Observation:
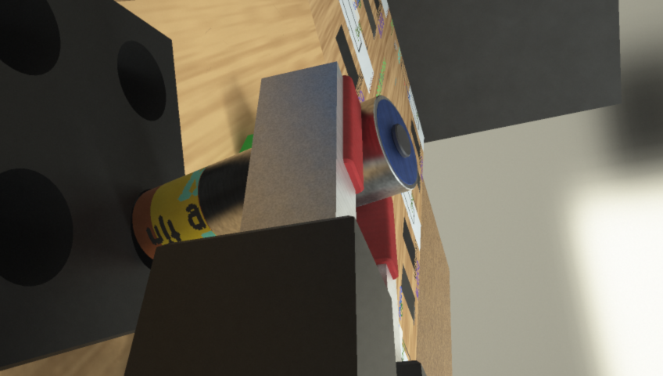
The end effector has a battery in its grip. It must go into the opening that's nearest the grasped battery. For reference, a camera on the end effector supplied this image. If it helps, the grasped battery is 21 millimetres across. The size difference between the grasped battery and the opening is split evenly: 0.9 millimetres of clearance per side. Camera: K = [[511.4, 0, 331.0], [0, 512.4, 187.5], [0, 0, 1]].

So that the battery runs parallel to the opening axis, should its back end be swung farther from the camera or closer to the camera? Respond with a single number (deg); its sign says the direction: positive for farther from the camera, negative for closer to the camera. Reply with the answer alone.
13.3

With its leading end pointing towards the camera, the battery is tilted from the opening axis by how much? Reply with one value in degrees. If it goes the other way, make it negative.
-13.3

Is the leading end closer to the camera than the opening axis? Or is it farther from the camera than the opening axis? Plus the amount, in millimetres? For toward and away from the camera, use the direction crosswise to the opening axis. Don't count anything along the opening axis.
Closer, 1 mm

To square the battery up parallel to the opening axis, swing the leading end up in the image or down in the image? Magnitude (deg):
Up, 7.9°

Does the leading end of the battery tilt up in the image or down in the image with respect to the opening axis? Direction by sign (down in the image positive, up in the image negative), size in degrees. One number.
7.9

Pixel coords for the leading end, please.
(163, 226)

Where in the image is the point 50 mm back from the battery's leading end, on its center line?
(318, 170)

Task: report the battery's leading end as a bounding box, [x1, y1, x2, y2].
[131, 189, 191, 264]

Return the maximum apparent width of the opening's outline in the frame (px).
83 px

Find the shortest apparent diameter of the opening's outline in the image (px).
48 px

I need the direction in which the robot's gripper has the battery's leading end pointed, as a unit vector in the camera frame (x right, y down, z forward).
[-0.85, 0.29, 0.44]

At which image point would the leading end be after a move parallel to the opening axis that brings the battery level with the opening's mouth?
(154, 228)
